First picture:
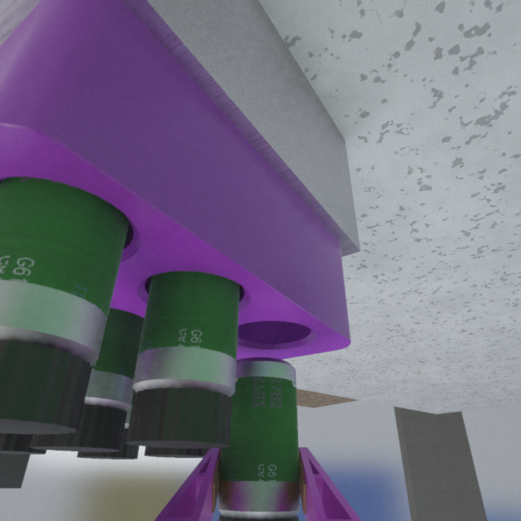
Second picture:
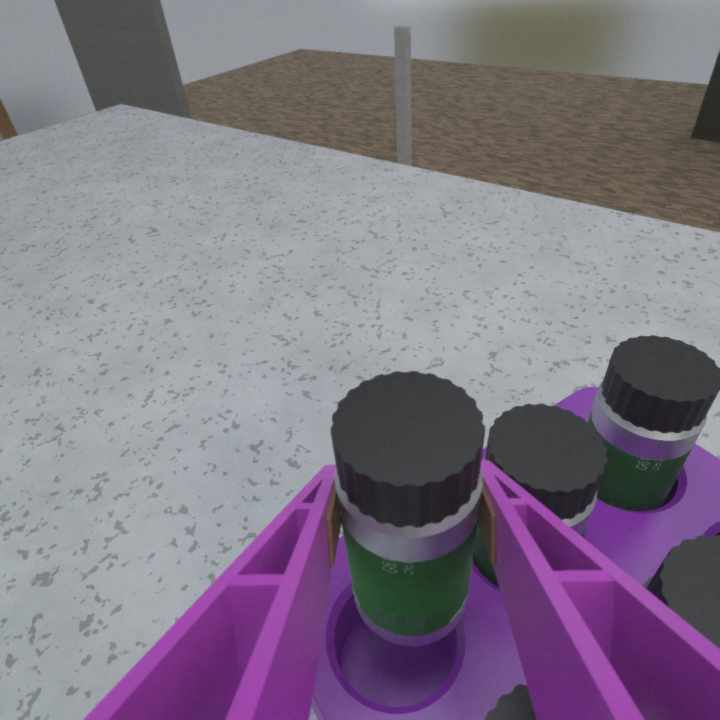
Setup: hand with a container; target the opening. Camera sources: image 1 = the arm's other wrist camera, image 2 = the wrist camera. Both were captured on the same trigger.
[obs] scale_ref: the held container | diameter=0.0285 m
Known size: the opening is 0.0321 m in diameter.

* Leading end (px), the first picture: (260, 365)
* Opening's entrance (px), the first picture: (271, 336)
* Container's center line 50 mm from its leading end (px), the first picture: (258, 511)
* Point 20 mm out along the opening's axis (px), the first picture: (271, 387)
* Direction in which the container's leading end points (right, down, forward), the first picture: [0.01, -0.87, 0.50]
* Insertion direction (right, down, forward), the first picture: [0.01, -0.87, 0.50]
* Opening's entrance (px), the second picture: (394, 633)
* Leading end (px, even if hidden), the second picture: (409, 589)
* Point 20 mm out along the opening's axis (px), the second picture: (392, 597)
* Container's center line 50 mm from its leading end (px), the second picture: (407, 468)
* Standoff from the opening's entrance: 10.1 mm
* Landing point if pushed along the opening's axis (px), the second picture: (410, 607)
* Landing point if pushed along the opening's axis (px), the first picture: (261, 341)
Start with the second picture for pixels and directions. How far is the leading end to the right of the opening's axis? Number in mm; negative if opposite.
4.3
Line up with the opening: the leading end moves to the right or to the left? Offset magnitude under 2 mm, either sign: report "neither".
Left
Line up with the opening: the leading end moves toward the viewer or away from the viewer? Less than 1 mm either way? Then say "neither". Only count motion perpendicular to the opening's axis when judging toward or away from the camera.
Toward
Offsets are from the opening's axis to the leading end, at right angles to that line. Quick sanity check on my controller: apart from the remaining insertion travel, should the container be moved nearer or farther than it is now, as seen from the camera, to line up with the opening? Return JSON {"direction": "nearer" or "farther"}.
{"direction": "nearer"}
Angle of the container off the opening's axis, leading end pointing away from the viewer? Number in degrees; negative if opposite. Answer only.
0
